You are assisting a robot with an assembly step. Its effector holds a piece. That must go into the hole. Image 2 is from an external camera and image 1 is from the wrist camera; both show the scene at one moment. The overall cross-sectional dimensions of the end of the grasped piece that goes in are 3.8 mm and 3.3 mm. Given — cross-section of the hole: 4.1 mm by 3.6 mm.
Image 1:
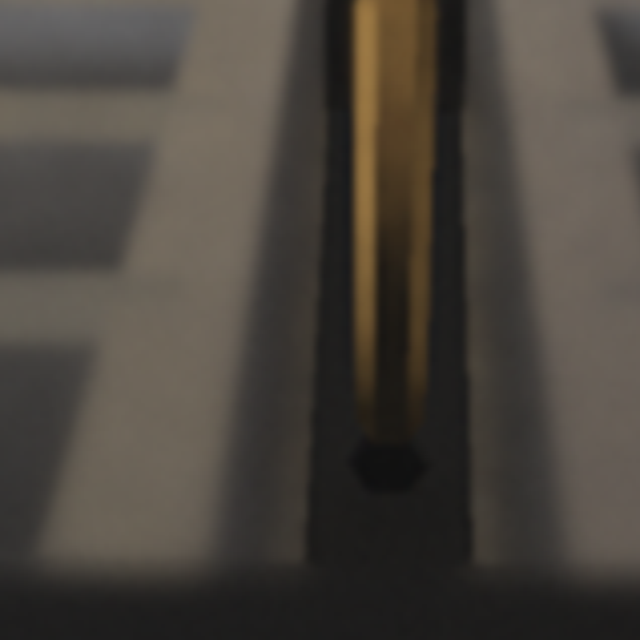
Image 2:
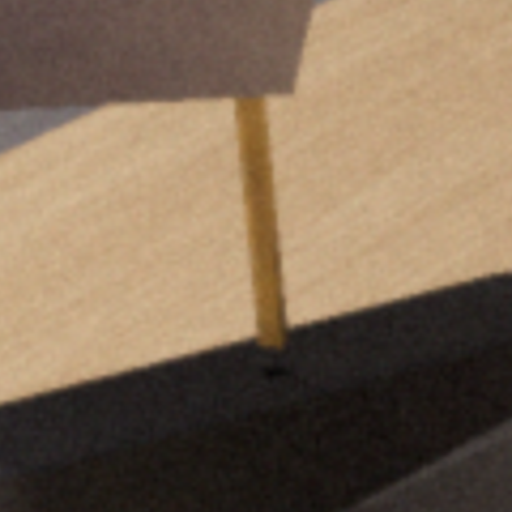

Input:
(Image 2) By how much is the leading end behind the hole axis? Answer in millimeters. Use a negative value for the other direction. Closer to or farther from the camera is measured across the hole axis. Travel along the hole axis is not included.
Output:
0.0

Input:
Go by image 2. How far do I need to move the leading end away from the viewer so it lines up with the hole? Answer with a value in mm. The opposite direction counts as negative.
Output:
0.0

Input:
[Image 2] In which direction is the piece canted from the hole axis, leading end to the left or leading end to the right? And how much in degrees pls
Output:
0.0°

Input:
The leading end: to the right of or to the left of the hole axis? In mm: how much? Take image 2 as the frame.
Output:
0.0 mm
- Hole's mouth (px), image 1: [389, 461]
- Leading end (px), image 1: [390, 421]
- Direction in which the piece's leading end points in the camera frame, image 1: [-0.02, 0.77, 0.63]
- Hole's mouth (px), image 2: [276, 370]
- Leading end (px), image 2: [273, 343]
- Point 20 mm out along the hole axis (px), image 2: [261, 216]
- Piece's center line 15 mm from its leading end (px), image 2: [262, 227]
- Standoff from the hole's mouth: 3.6 mm
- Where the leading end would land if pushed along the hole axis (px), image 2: [276, 370]
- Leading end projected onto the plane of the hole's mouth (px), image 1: [390, 461]
